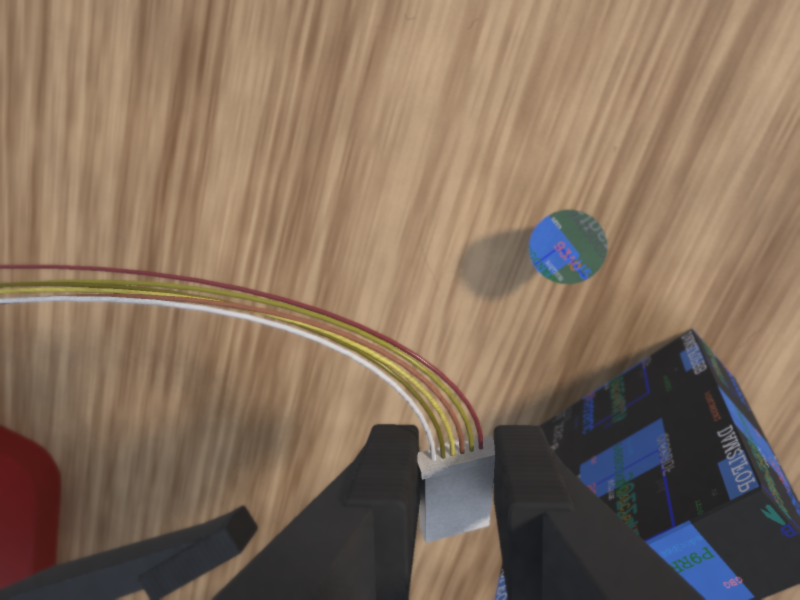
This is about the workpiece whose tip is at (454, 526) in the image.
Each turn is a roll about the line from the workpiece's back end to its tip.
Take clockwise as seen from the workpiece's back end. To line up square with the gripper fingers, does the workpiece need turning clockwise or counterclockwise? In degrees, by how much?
clockwise, 19.5°
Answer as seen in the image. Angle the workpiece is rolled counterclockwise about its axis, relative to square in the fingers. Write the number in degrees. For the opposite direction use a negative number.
19.5
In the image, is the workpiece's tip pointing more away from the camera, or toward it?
away
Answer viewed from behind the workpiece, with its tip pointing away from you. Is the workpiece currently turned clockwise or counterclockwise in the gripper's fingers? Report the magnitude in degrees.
counterclockwise, 19.5°
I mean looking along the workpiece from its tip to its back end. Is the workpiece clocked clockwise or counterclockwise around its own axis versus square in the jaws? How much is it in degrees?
clockwise, 19.5°
